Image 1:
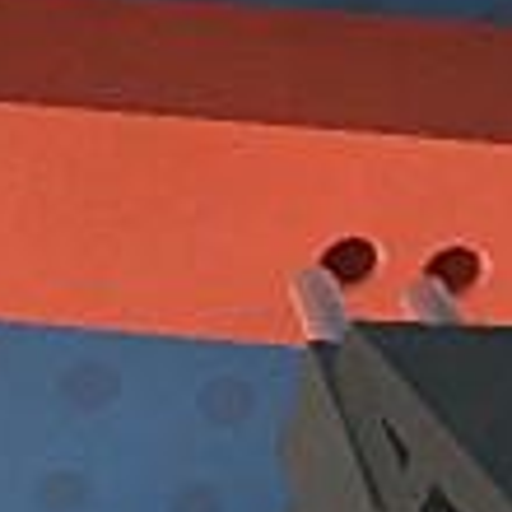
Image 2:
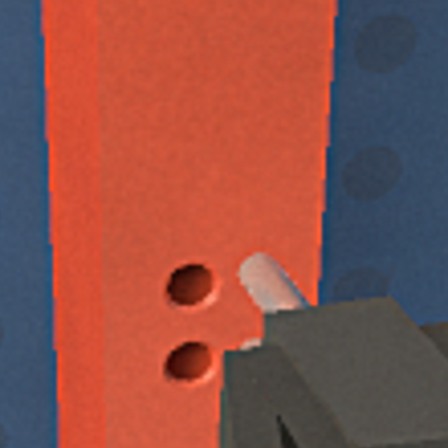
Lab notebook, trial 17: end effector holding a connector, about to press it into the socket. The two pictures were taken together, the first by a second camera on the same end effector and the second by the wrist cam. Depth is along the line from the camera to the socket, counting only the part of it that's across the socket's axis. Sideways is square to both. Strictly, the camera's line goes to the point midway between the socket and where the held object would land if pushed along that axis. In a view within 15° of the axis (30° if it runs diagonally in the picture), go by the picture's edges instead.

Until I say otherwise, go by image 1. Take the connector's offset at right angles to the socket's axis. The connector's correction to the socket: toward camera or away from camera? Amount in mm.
Away from camera, 5.6 mm.

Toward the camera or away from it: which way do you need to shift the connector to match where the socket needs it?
Away

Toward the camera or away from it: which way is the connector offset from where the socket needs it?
Toward

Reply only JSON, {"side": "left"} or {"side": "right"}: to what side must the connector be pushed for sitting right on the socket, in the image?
{"side": "right"}

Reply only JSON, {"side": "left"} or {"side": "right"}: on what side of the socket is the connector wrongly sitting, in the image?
{"side": "left"}

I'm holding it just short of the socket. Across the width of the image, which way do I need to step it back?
To the right.
